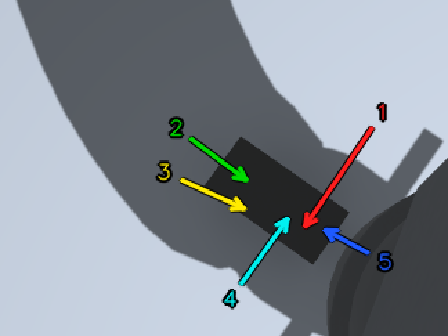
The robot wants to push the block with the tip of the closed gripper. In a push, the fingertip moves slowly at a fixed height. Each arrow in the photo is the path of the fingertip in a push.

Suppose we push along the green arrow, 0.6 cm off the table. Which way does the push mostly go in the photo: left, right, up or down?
right

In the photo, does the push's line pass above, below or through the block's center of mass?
Through it

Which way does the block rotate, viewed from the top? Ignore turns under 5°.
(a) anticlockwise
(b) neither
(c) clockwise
b
